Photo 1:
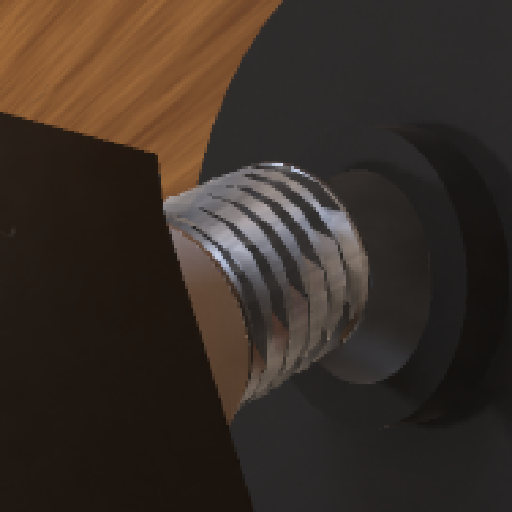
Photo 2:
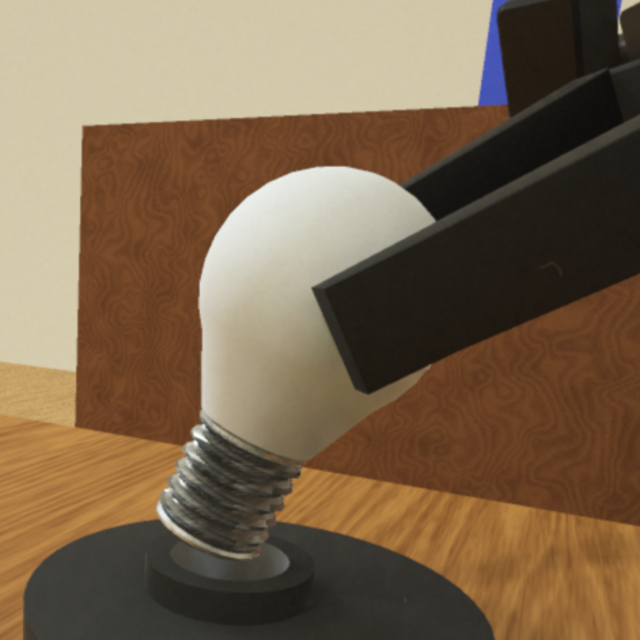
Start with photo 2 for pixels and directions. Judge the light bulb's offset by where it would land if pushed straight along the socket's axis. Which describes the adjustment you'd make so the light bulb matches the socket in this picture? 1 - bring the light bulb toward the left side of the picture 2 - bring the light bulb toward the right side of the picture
2
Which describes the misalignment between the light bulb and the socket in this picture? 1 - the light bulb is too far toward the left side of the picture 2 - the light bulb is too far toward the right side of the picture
1
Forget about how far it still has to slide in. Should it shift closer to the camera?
No
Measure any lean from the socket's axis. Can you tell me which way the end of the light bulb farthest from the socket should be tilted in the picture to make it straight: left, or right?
Left
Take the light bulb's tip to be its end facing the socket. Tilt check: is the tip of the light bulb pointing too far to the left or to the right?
left
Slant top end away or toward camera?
away
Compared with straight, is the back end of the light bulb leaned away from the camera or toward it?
Toward the camera
